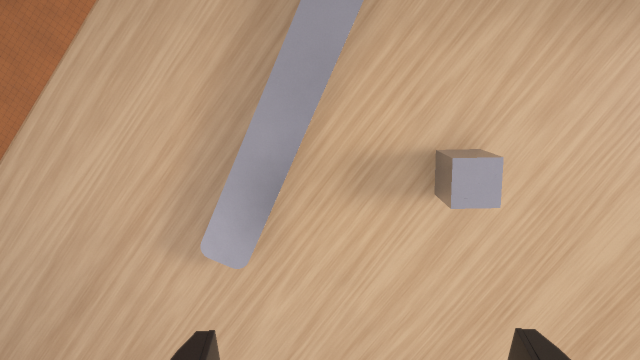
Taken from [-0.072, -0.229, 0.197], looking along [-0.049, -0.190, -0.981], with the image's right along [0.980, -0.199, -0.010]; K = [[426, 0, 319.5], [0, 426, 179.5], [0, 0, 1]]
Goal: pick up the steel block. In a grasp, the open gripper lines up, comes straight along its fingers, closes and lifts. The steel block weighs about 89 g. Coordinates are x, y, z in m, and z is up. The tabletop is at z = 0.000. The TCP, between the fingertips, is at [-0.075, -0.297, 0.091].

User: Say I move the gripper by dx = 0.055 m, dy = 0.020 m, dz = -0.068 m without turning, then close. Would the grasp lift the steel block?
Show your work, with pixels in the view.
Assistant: Open fingertips: [375, 187] and [568, 185]
Their height above the table: 0.023 m
Way in: clear.
The fingers overlap it by 0.005 m from their tips.
Width at the pads: 0.020 m
Once gripped, the pads press on it head-on.
Weight: about 89 g
Center of mass: [466, 177]
The pads can hold that.
Answer: Yes

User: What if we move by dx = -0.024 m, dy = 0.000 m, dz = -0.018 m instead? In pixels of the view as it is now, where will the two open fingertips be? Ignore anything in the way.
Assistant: [158, 327] and [410, 326]
